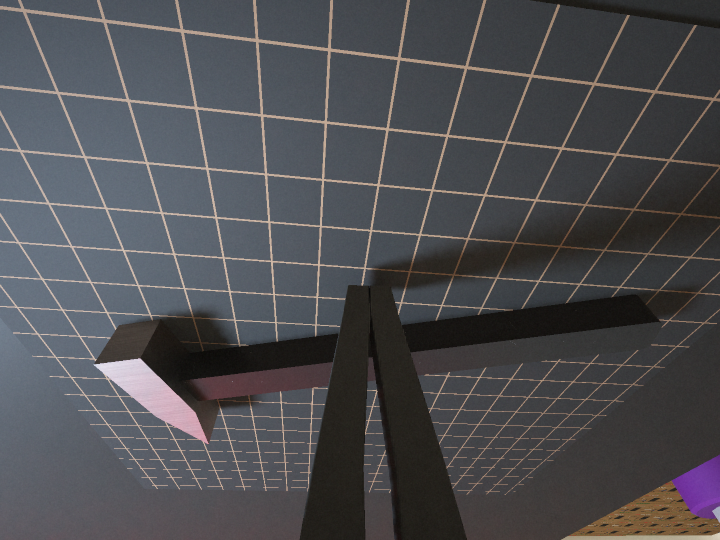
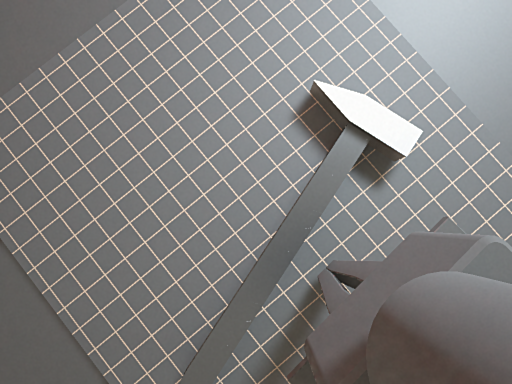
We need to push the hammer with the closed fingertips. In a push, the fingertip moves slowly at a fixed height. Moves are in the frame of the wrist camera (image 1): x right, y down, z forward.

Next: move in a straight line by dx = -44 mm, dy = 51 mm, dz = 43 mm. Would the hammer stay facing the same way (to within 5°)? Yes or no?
No

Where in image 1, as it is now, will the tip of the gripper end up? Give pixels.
(291, 378)
